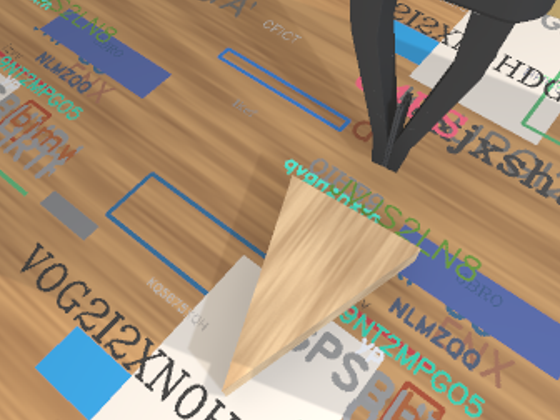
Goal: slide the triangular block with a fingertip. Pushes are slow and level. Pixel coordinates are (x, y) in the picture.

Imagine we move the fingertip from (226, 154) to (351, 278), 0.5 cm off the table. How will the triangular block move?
It slides, and turns clockwise by about 45° (seen from above).
